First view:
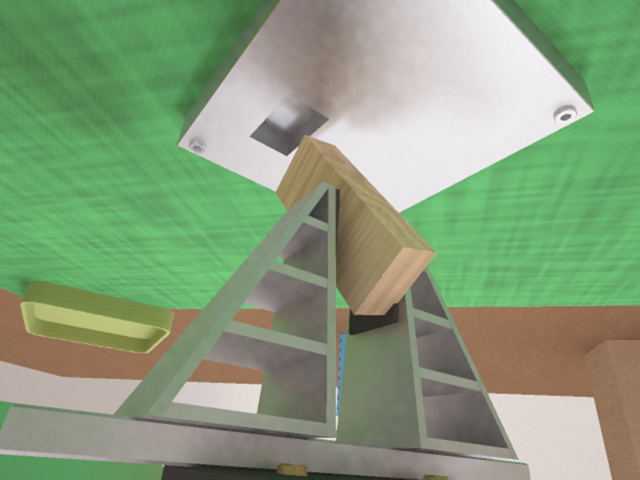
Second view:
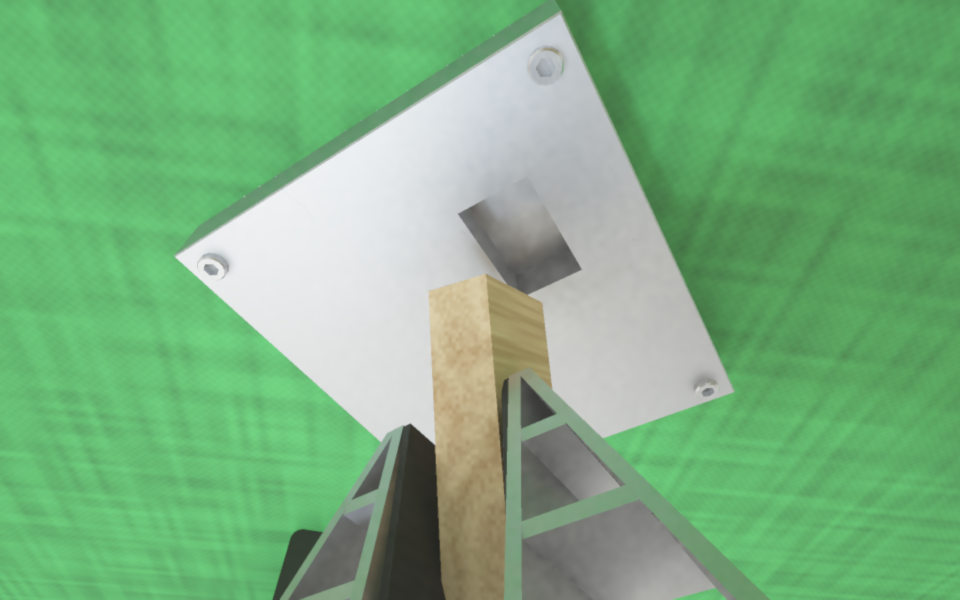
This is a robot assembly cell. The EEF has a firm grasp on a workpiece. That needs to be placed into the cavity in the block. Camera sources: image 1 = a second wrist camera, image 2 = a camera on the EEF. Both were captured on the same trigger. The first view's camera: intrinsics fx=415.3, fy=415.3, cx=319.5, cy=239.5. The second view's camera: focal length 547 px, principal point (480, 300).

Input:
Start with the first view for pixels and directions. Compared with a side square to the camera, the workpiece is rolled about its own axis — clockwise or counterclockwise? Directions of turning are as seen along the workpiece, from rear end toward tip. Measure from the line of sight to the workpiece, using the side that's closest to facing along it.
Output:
counterclockwise

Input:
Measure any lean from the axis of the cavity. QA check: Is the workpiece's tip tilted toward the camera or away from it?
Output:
The tip is tilted 22° away from the camera.

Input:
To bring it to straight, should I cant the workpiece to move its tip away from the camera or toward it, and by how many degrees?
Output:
Tip toward the camera, 22°

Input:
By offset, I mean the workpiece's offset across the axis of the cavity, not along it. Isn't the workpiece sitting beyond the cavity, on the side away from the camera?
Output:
Yes

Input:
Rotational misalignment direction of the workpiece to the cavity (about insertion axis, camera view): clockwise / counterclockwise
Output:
counterclockwise

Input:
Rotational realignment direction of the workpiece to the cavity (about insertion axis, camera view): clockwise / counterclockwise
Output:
clockwise
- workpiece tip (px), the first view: (304, 168)
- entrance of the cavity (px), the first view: (287, 128)
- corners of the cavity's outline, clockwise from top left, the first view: (288, 93), (329, 119), (286, 156), (248, 136)
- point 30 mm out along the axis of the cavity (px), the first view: (275, 210)
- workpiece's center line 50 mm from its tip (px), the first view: (394, 282)
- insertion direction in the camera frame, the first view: [0.07, -0.88, 0.47]
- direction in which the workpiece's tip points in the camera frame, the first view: [-0.43, -0.63, 0.65]
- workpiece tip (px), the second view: (488, 296)
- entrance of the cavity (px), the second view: (522, 242)
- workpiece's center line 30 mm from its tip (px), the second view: (503, 472)
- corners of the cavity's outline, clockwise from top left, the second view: (457, 213), (527, 176), (582, 269), (517, 299)
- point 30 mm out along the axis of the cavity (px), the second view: (533, 349)
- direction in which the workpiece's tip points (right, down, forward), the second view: [-0.07, -0.95, 0.32]
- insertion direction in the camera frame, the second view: [0.00, -0.61, 0.79]
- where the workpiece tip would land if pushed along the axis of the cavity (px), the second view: (487, 260)
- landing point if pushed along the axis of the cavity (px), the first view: (308, 139)

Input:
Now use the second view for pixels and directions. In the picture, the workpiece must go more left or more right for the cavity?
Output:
More right

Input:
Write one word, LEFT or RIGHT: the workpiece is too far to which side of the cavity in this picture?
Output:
LEFT
